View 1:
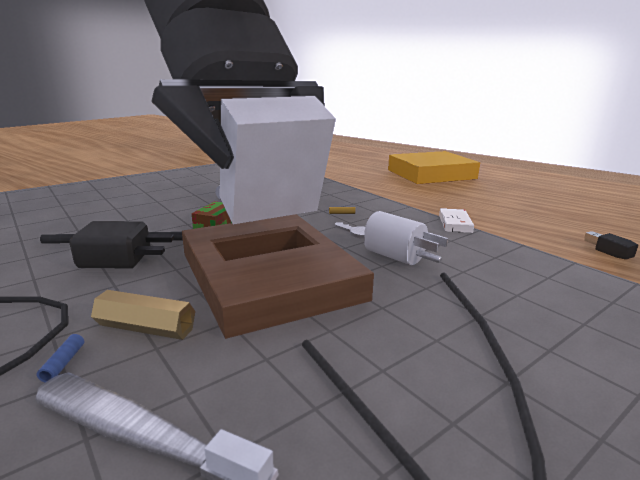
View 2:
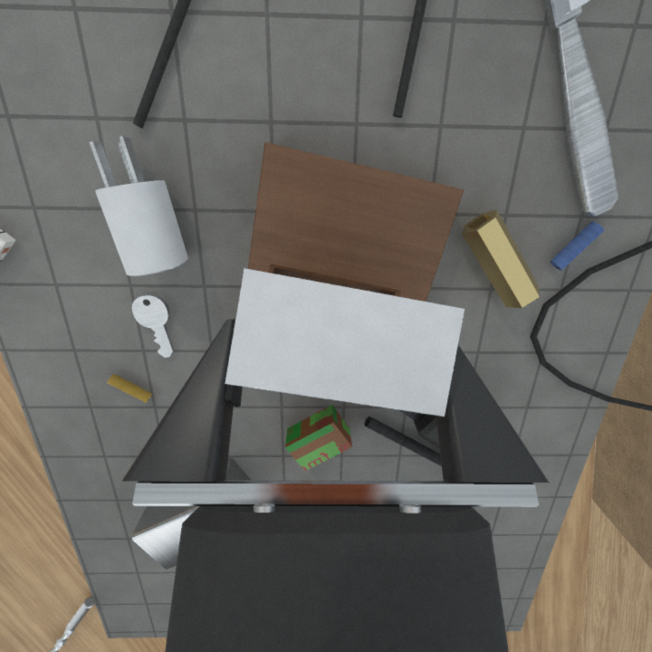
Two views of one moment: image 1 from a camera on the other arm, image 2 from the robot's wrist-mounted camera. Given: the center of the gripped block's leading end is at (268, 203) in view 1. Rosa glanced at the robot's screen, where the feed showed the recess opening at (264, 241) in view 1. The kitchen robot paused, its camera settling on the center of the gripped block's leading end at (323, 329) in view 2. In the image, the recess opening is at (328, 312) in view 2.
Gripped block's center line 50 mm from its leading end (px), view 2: (339, 339)
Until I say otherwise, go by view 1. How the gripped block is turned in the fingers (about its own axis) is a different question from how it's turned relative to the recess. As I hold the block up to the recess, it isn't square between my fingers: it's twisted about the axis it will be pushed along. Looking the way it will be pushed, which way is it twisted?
Clockwise
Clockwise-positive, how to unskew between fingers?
-9.8°
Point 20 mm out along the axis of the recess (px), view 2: (330, 327)
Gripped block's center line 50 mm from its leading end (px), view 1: (276, 135)
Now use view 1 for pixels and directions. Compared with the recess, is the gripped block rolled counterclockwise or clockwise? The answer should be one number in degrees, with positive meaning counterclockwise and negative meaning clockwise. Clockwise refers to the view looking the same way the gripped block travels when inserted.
1.0
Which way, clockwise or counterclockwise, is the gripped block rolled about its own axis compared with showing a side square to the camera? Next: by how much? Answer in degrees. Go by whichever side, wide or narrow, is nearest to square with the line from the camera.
Counterclockwise, 24.4°
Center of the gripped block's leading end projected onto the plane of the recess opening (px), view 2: (322, 308)
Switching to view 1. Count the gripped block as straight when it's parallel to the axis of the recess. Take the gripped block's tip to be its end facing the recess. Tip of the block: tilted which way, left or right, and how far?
6.4° to the left
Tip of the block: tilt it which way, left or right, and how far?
6.4° to the right
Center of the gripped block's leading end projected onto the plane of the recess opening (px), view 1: (270, 241)
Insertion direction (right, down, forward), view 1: [-0.02, 0.92, 0.39]
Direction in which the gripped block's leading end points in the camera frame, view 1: [-0.17, 0.74, 0.65]
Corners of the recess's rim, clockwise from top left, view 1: (213, 240), (296, 227), (316, 243), (226, 259)
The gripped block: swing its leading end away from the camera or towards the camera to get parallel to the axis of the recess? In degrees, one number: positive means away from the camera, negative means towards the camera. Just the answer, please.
-19.5
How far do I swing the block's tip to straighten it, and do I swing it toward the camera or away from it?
19.5°, toward the camera
